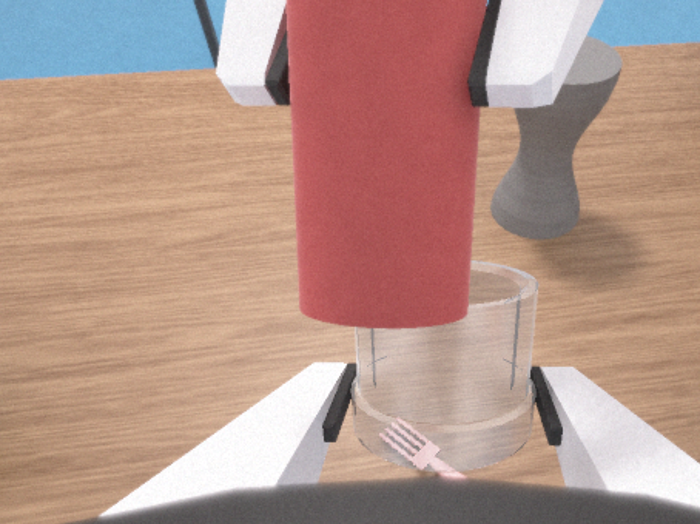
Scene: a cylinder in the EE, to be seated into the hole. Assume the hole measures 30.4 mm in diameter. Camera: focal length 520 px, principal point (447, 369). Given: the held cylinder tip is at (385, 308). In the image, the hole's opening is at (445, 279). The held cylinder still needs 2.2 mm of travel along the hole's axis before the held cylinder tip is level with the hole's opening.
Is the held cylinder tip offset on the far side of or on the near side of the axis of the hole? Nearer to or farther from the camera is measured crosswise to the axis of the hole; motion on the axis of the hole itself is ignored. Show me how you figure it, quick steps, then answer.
Leading end at (385, 308), hole at (445, 279)
Gap along the axis ≈ 2.2 mm
Pushed straight in, it lands at (385, 321)
Its miss has a component of 41.3 px to the near side
Scale that way ≈ 1.66 px/mm
Offset = 41.3 / 1.66 = 24.9 mm
Answer: near side
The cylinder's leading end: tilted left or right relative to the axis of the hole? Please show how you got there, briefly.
Leading end at (385, 308)
30 mm back along its center line: (387, 89)
If it were straight, that would be at (377, 85)
The difference has a component of 8.1 px right
At about 7.61 px/mm, that's 8.1 / 7.61 = 1.1 mm
Its rear end leans asin(1.1 / 30) = 2° that way, so its leading end points left
Answer: left
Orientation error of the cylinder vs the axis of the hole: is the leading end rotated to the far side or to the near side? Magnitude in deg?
near side, 6°
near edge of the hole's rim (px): (449, 302)
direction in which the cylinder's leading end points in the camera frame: [-0.05, 0.95, 0.32]
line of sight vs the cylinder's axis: 78°
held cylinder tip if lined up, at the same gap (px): (445, 268)
